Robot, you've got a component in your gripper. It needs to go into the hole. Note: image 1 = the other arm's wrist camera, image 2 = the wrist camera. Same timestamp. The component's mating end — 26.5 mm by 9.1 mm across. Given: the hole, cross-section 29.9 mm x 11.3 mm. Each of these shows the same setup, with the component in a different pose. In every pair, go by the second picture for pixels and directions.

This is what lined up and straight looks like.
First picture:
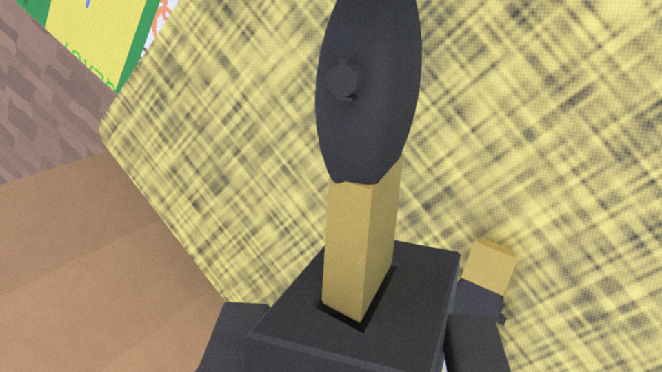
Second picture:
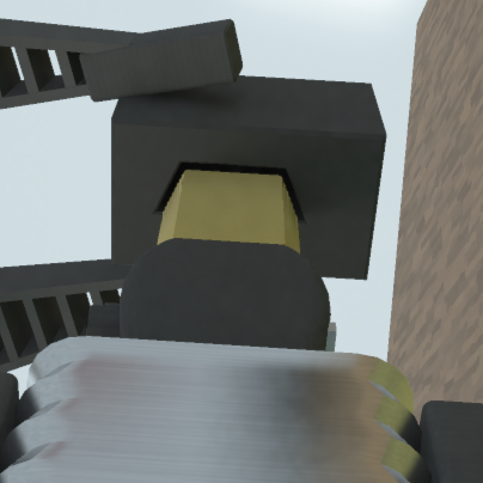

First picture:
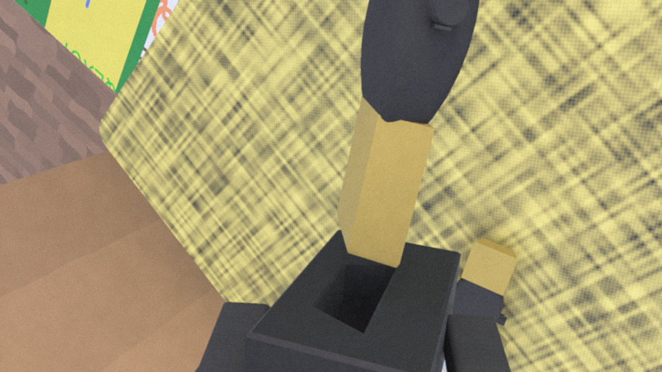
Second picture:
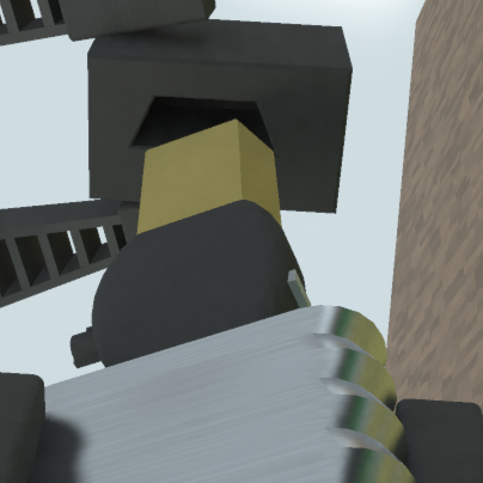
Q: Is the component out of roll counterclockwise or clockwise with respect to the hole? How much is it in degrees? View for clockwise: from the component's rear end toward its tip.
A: Counterclockwise, 24.6°
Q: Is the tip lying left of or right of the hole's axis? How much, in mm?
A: Left, 0.1 mm
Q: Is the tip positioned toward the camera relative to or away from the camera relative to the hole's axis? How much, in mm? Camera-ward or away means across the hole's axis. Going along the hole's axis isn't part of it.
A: Away, 0.4 mm
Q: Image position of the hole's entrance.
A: [204, 125]
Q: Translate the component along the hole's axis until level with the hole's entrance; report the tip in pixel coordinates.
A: [203, 127]

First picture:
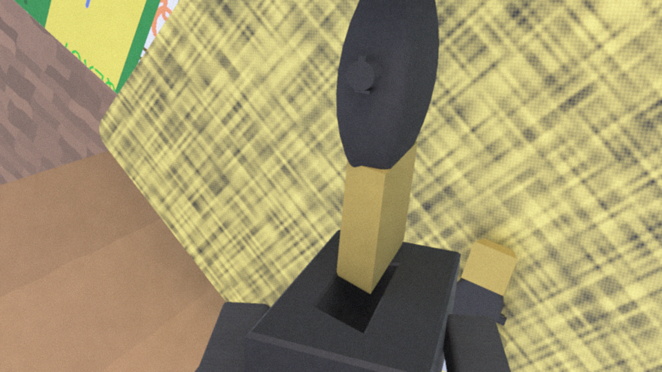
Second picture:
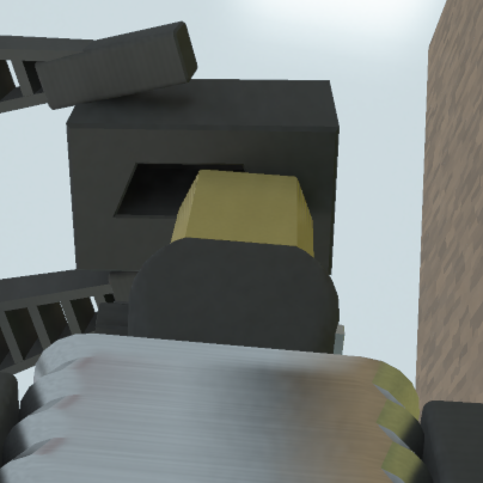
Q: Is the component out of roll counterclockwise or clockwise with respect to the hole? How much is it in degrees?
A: Clockwise, 2.9°
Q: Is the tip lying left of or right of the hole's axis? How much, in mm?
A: Right, 11.2 mm
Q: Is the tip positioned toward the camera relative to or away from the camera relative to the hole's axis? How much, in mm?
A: Toward, 1.3 mm
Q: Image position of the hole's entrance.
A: [190, 191]
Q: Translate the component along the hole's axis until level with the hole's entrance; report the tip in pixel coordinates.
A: [247, 191]

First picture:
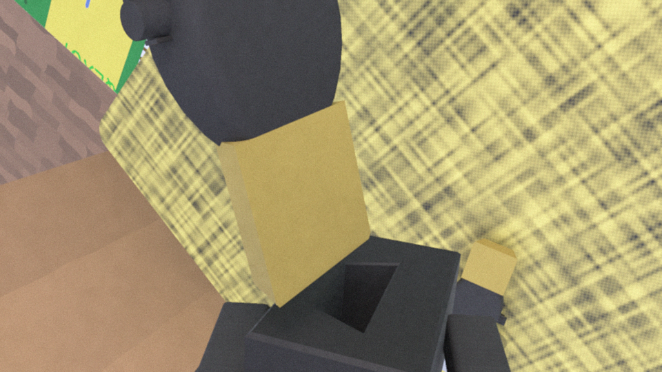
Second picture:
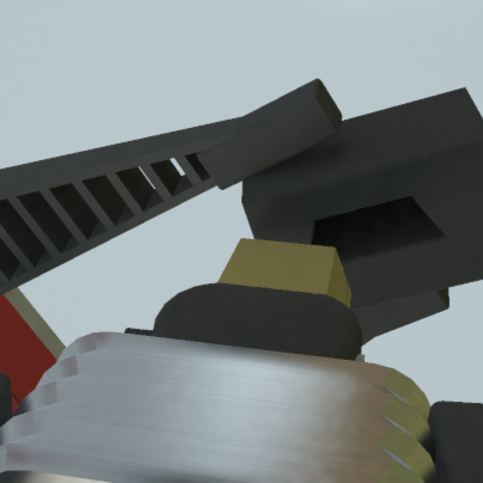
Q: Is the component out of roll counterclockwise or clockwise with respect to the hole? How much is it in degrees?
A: Clockwise, 19.0°
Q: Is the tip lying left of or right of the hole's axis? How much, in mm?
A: Left, 17.5 mm
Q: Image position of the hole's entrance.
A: [369, 231]
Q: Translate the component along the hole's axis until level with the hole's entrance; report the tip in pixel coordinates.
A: [285, 233]
